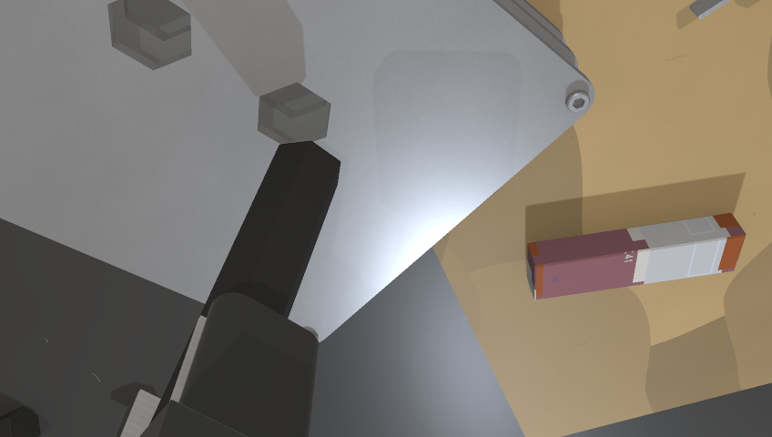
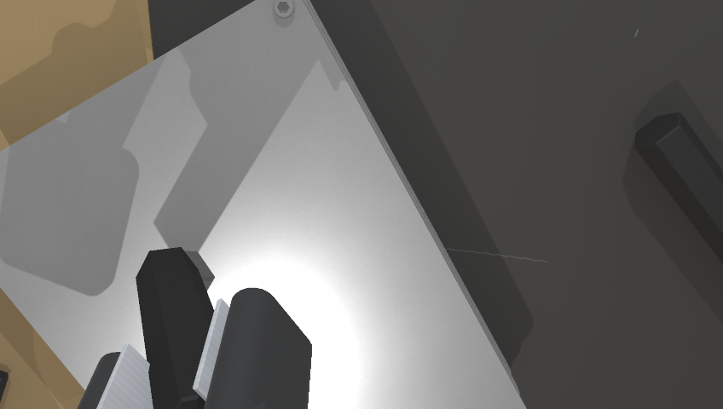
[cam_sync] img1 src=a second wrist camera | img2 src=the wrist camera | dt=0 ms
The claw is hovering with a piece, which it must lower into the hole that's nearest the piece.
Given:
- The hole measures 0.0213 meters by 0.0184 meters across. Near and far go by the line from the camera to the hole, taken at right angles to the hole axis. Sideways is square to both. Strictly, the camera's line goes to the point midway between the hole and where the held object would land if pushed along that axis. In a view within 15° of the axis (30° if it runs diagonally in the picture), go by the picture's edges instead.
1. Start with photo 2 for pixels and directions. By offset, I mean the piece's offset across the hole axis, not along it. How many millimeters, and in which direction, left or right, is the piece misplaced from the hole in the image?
5 mm, left
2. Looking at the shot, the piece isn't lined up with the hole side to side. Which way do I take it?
Right
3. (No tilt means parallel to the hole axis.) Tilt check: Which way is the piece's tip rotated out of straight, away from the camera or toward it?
The tip is rotated 13° away from the camera.
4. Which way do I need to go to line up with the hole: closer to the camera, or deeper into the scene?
Deeper into the scene.
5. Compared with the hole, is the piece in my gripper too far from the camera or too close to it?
It's too close to the camera.
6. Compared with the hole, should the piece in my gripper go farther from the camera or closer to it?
It should go farther from the camera.
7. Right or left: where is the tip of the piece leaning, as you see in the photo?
left
